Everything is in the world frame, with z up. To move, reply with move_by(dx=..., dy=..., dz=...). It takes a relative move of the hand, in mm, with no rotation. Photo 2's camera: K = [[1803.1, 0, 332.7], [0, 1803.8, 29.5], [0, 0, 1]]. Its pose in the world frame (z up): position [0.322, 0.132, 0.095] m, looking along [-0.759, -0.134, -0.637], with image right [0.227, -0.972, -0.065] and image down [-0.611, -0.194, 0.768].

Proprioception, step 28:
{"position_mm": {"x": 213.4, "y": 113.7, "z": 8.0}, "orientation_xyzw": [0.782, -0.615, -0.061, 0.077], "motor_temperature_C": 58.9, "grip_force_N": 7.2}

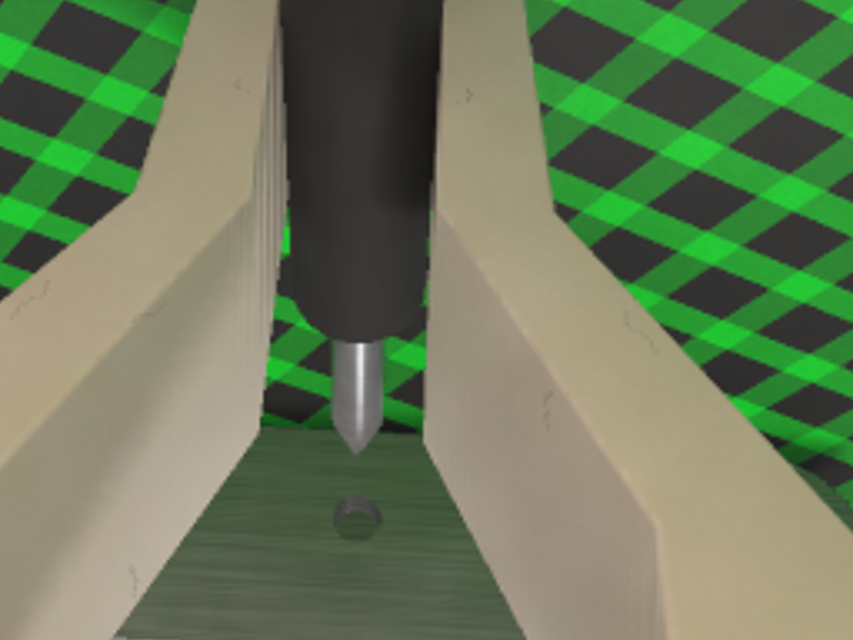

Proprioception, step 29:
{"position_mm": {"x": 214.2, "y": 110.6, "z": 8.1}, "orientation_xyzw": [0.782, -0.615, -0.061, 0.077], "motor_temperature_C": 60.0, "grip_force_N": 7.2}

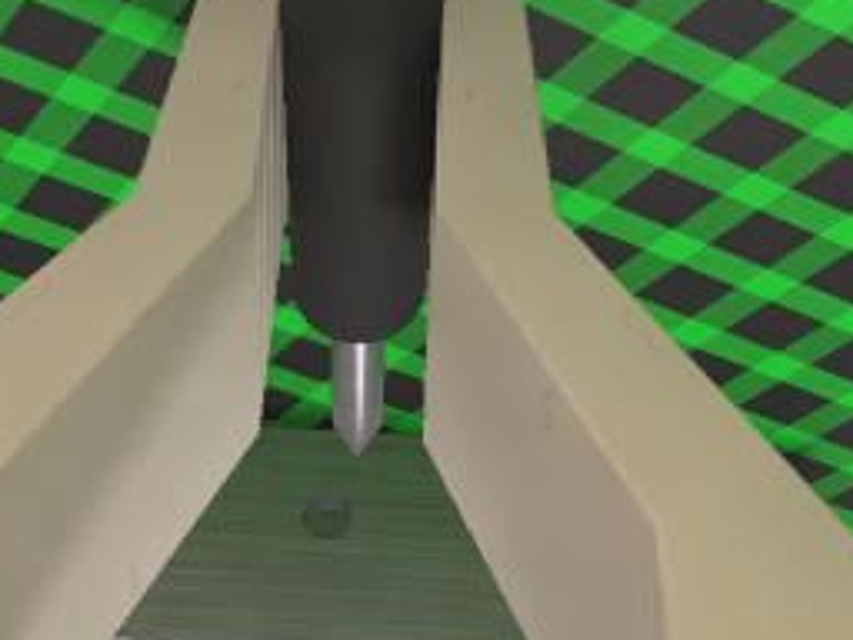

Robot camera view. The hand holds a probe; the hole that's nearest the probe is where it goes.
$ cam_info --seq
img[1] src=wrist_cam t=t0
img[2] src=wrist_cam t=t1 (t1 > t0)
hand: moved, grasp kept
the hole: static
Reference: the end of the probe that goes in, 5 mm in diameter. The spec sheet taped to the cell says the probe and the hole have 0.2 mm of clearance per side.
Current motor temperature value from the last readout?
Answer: 60.0 C
